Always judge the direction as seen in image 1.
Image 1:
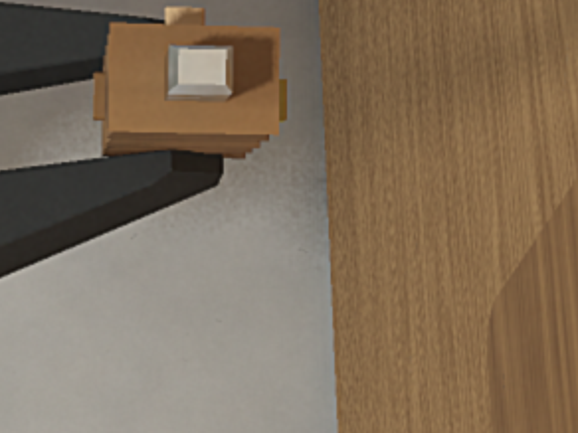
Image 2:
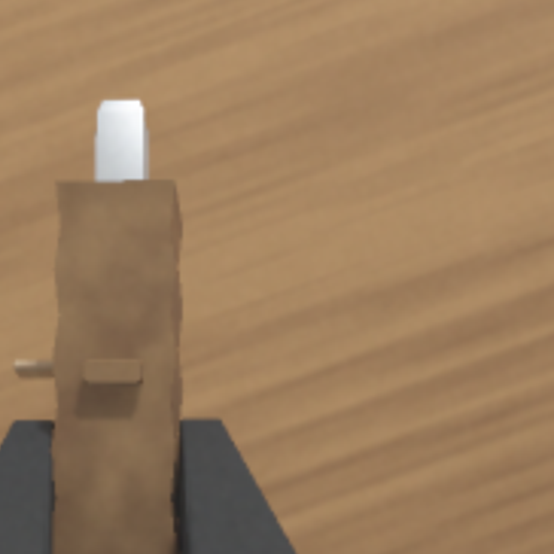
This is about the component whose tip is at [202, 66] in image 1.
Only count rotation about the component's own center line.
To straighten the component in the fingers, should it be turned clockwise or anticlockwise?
Anticlockwise
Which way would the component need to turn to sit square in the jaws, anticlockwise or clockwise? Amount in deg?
4° anticlockwise
